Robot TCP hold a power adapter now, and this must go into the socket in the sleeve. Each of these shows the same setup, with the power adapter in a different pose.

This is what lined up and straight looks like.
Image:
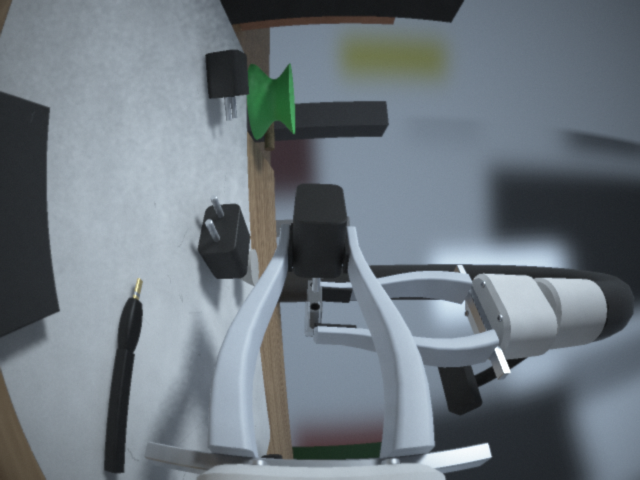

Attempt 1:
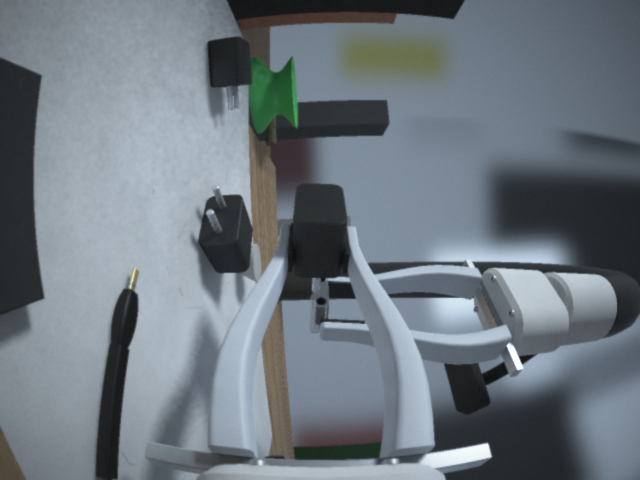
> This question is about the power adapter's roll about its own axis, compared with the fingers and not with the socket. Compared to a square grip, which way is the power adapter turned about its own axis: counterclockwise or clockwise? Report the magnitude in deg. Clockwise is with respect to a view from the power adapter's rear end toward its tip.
0 degrees
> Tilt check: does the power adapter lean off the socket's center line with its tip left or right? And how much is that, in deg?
0 degrees
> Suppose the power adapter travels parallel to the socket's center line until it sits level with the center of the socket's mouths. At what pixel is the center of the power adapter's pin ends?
(315, 284)

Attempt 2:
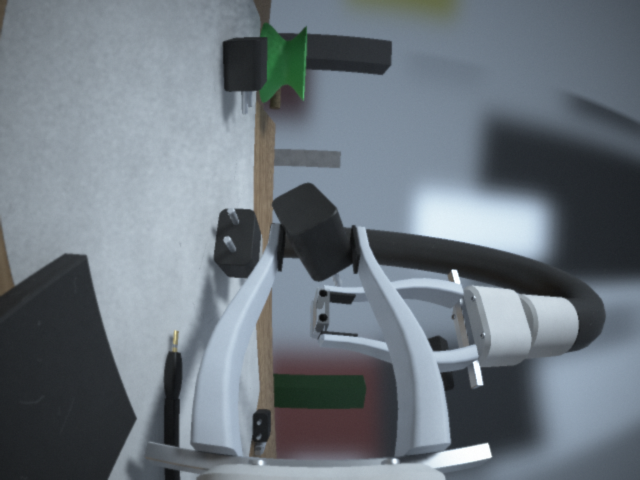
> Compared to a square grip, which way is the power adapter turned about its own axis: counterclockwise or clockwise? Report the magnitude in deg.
counterclockwise, 24 degrees
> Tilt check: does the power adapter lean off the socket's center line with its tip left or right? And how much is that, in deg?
right, 28 degrees
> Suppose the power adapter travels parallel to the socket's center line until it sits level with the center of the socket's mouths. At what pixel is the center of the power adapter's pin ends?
(323, 302)

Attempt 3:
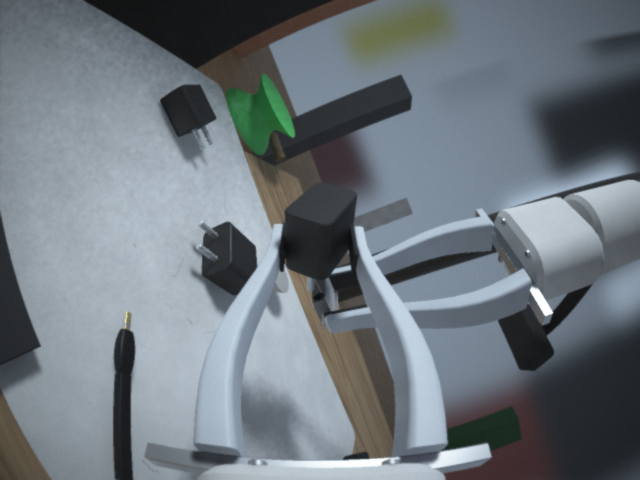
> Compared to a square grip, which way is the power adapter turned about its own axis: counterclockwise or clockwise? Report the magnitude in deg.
clockwise, 27 degrees
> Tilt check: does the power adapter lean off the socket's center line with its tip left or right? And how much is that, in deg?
left, 21 degrees
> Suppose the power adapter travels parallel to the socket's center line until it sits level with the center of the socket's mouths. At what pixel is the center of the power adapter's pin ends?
(321, 285)
